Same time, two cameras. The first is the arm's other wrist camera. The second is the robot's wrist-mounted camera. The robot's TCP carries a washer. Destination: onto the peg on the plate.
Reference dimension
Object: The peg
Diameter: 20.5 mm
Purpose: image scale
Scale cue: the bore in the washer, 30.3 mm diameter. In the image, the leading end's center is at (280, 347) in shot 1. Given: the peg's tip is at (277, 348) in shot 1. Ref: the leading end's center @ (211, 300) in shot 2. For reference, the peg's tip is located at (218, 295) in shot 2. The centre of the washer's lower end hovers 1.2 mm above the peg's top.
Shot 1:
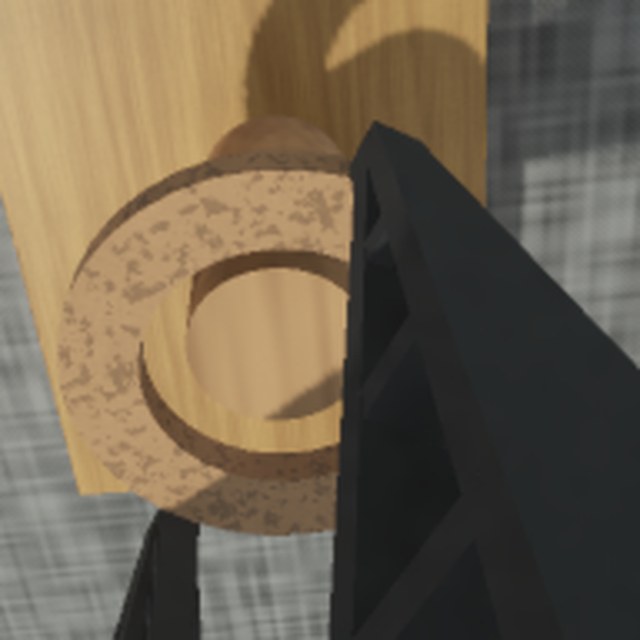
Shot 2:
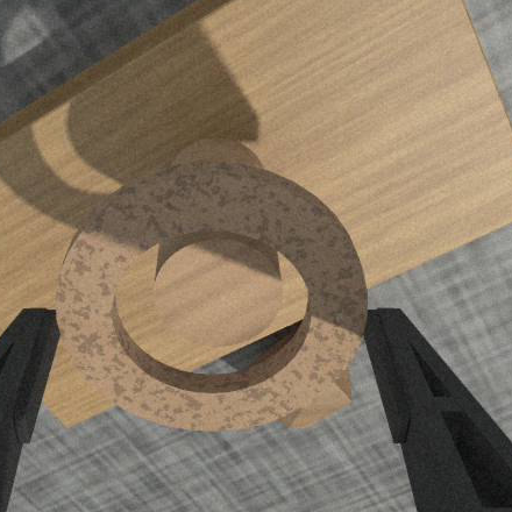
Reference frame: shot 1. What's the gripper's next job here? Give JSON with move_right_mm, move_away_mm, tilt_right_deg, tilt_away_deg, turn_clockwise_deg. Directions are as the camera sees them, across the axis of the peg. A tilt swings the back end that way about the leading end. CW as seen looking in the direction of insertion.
{"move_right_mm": -0.3, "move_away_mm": 1.0, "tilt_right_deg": 0, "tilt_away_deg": 0, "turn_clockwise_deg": 0}
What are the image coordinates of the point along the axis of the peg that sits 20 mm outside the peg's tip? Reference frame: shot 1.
(279, 470)
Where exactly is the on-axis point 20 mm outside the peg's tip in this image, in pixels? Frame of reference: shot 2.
(219, 377)
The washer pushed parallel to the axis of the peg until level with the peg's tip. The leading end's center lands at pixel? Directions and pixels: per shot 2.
(211, 296)
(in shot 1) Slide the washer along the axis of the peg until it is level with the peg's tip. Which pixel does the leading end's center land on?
(280, 340)
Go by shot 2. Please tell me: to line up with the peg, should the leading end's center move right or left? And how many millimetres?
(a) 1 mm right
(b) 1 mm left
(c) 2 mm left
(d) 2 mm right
a
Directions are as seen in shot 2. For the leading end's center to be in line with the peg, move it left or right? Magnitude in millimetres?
1 mm right
